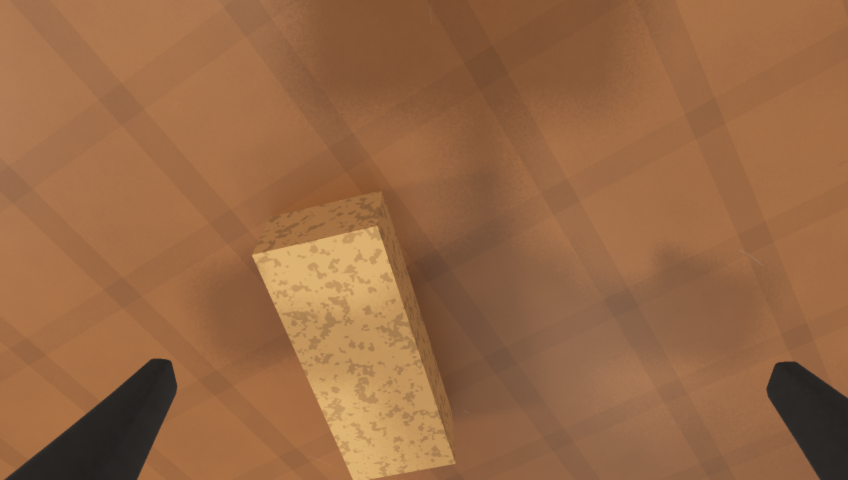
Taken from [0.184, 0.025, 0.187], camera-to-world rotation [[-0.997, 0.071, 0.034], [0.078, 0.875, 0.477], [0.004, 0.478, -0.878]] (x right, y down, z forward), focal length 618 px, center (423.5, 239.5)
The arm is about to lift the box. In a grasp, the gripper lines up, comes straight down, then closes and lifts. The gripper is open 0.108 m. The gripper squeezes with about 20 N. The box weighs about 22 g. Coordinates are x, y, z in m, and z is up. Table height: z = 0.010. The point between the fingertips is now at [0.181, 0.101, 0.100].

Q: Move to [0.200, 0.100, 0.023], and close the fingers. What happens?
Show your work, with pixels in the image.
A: Open fingertips: [204, 198] and [574, 200]
Their height above the table: 0.013 m
Way in: clear.
The fingers overlap it by 0.011 m from their tips.
They meet a corner or a slope.
That's too steep for friction to hold.
Answer: It slips out as the fingers close.
